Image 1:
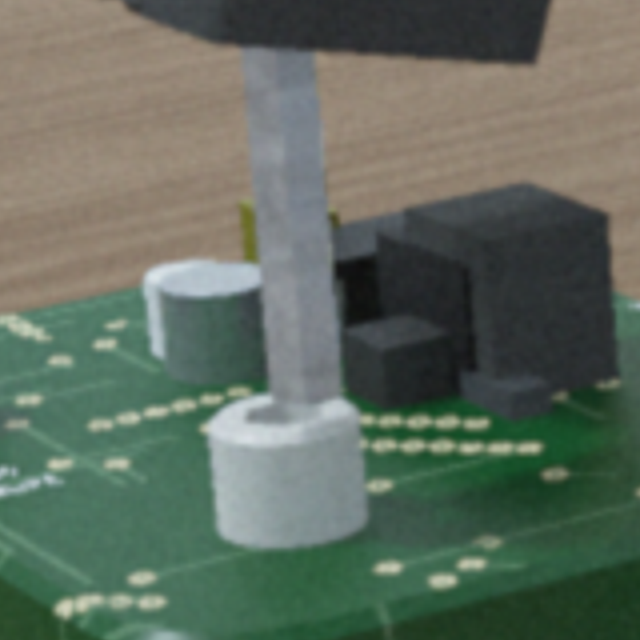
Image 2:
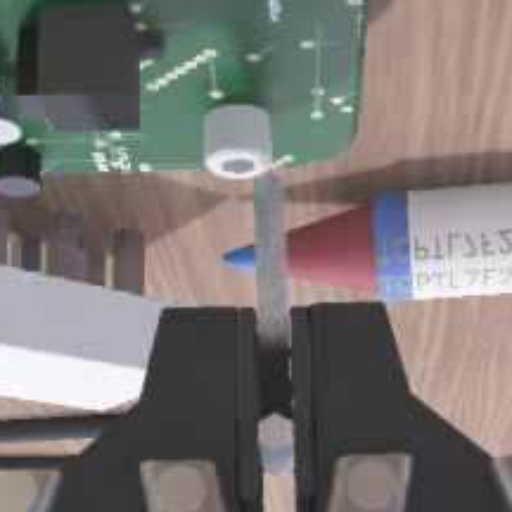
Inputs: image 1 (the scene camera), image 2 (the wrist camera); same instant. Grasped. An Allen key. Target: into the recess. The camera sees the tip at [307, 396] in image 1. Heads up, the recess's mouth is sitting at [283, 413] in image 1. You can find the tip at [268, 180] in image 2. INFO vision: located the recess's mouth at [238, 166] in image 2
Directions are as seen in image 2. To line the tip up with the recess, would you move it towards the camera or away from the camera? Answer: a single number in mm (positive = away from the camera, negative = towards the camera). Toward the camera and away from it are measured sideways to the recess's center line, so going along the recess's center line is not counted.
-0.2
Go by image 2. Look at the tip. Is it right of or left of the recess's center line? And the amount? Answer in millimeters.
3.2 mm right
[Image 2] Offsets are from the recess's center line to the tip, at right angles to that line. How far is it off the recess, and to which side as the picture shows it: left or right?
3.2 mm to the right
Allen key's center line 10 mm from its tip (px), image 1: [289, 189]
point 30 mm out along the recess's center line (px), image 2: [243, 437]
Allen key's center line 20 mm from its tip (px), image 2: [274, 358]
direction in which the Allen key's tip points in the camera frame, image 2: [-0.03, -0.97, 0.26]
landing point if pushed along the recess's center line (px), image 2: [268, 166]
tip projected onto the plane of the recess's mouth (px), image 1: [310, 430]
